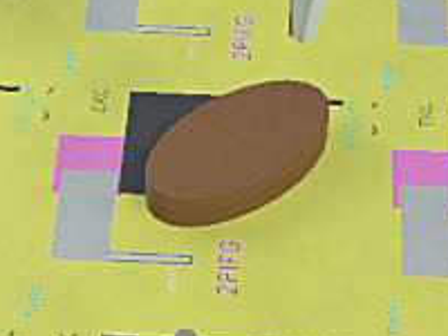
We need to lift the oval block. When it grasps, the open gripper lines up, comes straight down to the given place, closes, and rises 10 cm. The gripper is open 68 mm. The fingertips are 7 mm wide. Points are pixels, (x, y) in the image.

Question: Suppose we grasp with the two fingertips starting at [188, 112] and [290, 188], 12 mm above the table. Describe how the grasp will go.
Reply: It's held firmly, and lifts cleanly.
